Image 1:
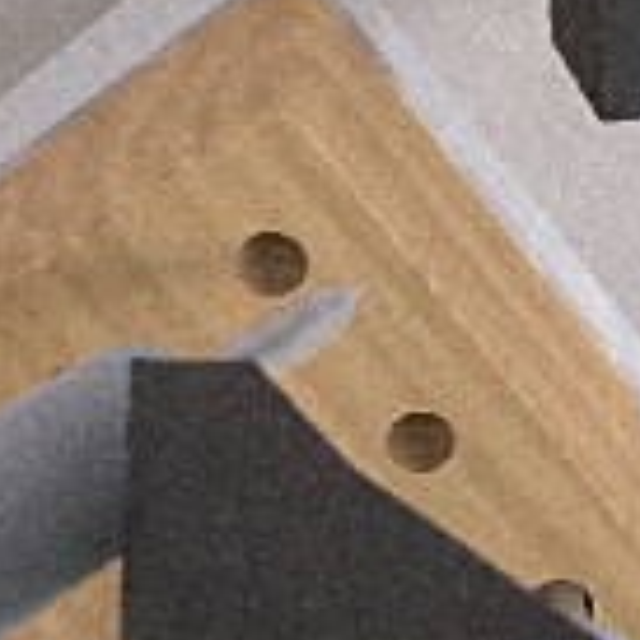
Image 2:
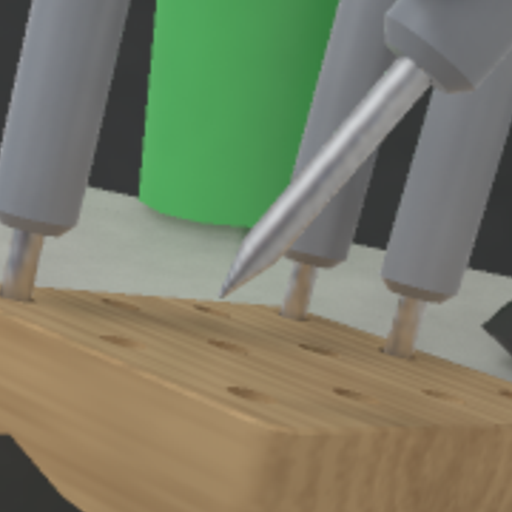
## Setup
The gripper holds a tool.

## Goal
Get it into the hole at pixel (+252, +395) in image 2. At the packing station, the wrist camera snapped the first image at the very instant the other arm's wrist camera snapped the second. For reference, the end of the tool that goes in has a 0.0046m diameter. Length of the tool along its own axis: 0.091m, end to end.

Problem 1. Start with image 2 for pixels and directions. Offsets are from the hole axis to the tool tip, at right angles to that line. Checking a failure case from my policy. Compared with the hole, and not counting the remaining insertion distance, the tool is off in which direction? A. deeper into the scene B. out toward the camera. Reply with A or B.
B
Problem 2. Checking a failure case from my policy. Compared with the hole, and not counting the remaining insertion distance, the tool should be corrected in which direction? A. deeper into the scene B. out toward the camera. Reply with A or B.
A
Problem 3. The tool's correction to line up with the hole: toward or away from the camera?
Away
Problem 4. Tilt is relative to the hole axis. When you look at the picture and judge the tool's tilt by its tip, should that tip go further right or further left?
The tip should go further right.
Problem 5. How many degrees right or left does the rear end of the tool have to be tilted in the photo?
26° left.
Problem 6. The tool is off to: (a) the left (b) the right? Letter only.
a
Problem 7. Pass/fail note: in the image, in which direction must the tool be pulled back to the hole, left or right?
Right
